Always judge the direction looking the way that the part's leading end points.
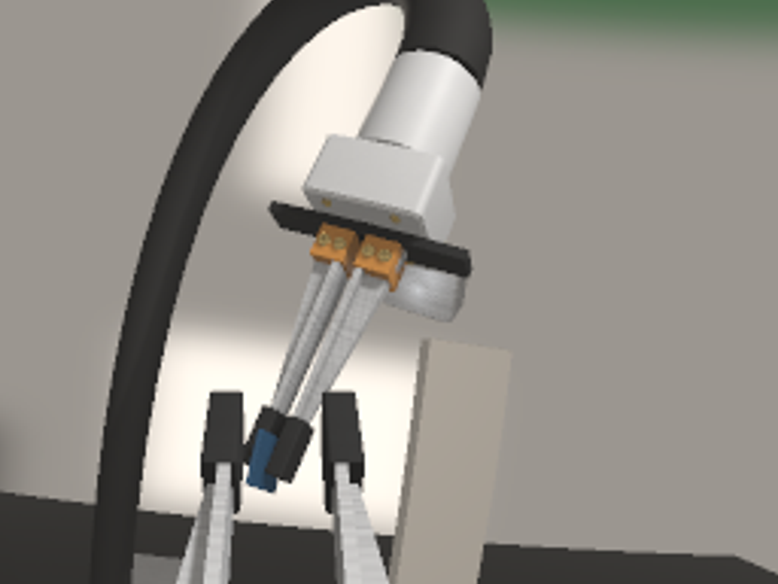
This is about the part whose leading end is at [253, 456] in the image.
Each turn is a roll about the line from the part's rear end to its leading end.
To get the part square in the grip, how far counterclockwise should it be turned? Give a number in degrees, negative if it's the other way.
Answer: 10
